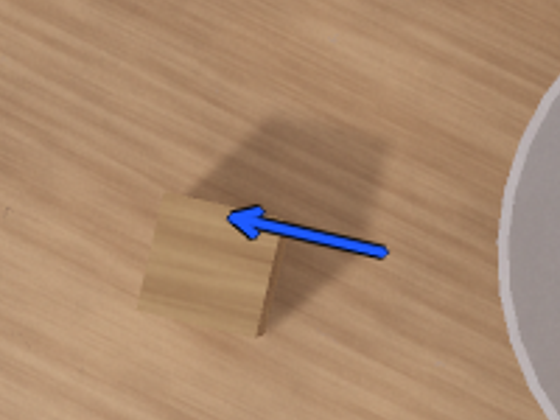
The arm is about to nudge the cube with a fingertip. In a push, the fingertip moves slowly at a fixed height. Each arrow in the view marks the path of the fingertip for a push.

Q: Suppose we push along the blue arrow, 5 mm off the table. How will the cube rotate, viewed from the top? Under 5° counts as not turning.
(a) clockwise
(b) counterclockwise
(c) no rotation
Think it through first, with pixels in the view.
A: The push goes from [382, 252] to [234, 217].
In the view, it goes mostly left.
The center of mass is at [216, 265]. Projected to the push's height, it's at [221, 266].
The push's line passes above the center of mass.
Pushing left, above the center of mass, turns it counterclockwise.
Answer: b
